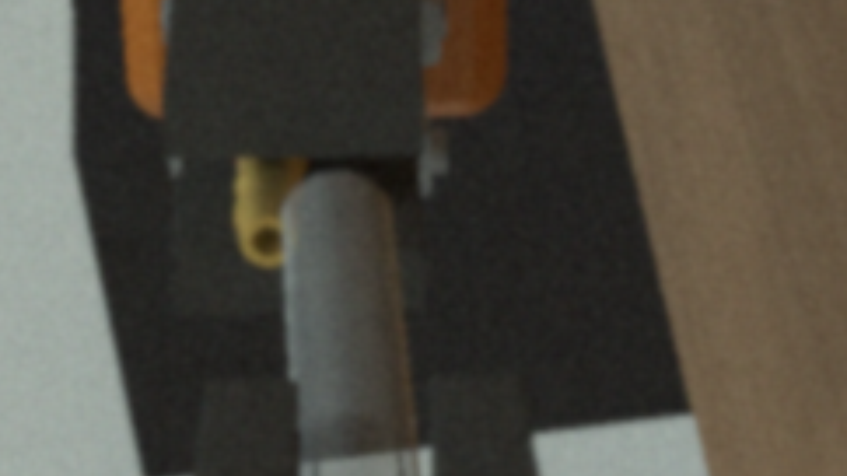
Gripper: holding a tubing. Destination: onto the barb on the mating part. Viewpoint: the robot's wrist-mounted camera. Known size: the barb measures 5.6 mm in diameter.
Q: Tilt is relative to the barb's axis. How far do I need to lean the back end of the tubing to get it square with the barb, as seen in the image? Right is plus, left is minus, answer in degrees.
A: -2.6°
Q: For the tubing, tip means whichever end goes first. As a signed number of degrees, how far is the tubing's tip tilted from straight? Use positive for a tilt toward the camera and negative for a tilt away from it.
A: +3.4°
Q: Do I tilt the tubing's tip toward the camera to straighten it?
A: No.
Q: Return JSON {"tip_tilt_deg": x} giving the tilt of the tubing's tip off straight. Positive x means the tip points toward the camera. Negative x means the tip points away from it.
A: {"tip_tilt_deg": 3.4}
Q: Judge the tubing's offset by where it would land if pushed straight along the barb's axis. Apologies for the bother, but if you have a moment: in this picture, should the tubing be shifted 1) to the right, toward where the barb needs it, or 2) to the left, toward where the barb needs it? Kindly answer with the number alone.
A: 2
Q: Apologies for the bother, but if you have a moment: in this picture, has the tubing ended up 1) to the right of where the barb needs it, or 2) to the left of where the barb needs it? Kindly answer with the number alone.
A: 1
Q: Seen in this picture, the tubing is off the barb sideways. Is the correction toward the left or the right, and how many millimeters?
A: Toward the left, 5 mm
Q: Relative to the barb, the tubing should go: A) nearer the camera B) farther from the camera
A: B
